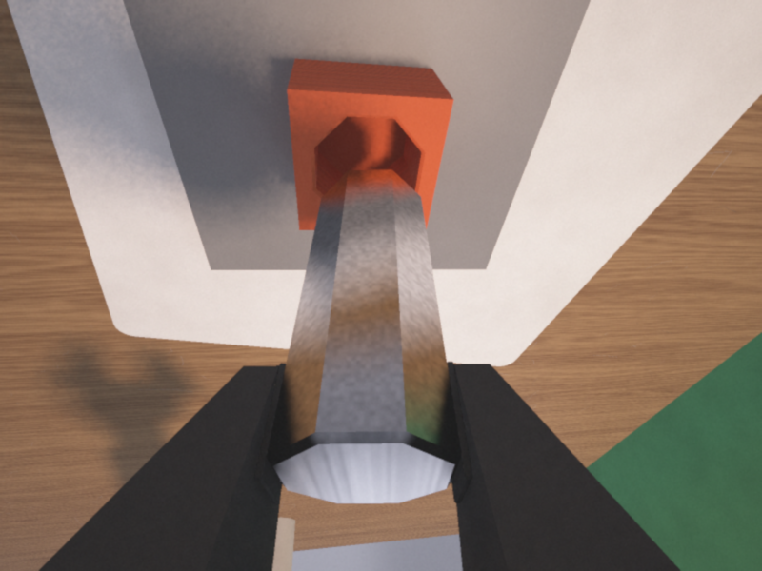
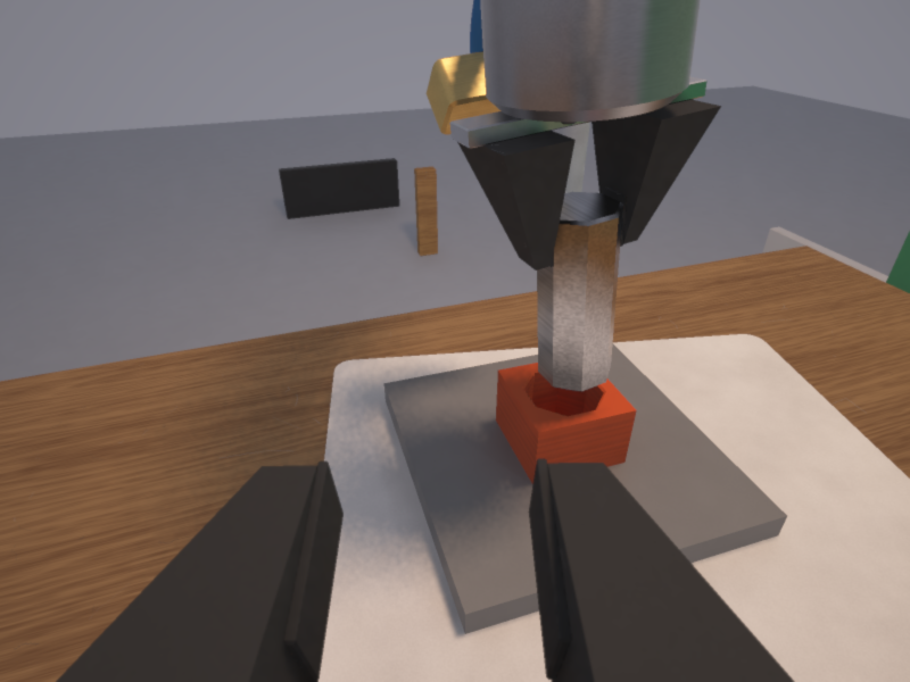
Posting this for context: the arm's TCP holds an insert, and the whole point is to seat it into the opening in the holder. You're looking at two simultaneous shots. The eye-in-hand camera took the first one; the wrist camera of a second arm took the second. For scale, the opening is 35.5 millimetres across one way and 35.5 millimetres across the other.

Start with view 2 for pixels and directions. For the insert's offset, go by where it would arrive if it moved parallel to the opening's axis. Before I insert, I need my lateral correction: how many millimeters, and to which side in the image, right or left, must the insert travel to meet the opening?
3.6 mm, left
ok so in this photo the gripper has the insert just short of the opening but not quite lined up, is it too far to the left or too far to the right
too far to the right
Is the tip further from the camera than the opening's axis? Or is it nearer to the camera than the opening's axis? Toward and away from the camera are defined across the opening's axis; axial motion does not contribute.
nearer
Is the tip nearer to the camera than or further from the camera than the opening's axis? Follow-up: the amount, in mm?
nearer, 4.9 mm
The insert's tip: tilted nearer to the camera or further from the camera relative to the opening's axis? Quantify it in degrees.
further, 3 degrees
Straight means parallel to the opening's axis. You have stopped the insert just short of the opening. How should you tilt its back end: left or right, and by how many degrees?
Right, 5°
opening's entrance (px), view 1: (367, 172)
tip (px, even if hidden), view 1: (371, 212)
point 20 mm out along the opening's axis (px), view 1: (372, 204)
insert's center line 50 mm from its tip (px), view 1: (368, 336)
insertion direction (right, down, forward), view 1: [-0.10, -0.70, 0.70]
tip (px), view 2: (574, 370)
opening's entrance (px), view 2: (563, 389)
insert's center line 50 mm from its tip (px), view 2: (577, 274)
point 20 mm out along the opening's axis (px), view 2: (568, 355)
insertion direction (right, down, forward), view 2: [0.00, 0.84, 0.54]
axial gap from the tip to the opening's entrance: 15.4 mm
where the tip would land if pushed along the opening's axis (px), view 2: (570, 396)
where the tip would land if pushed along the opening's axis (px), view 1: (368, 188)
